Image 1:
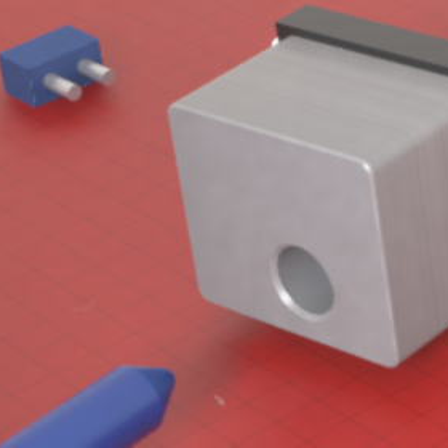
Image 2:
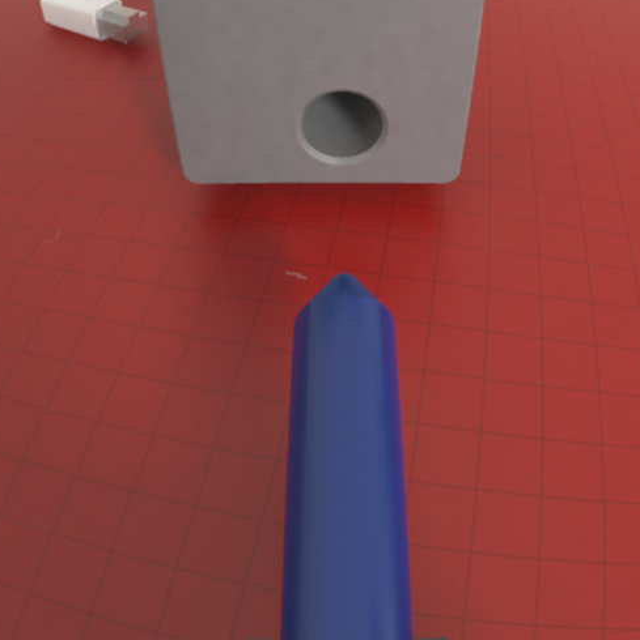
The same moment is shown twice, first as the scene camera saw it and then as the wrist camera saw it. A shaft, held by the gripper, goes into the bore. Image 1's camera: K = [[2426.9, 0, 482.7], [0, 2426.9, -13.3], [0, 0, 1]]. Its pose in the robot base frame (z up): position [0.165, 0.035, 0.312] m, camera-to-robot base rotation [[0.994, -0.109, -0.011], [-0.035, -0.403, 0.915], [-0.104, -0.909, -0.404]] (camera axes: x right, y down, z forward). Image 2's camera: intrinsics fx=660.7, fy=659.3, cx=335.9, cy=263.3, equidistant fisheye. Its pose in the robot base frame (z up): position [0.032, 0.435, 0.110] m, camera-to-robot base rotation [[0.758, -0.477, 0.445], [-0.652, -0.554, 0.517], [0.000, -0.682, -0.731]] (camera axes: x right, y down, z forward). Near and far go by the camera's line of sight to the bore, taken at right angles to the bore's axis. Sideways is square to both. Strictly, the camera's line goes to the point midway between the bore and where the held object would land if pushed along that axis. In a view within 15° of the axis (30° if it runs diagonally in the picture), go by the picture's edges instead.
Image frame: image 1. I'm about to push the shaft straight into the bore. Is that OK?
Yes. It's lined up and straight, so slide it straight in.
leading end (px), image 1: (168, 376)
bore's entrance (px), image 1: (301, 283)
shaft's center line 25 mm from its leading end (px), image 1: (84, 433)
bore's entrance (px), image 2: (342, 128)
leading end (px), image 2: (343, 282)
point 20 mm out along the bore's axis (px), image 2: (342, 188)
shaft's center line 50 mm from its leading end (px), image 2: (346, 575)
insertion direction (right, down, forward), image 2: [0.00, -0.73, 0.68]
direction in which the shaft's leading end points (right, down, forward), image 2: [0.00, -0.73, 0.68]
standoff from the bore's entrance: 43.6 mm
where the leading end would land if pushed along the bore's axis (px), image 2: (342, 131)
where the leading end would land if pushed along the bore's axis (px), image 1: (302, 285)
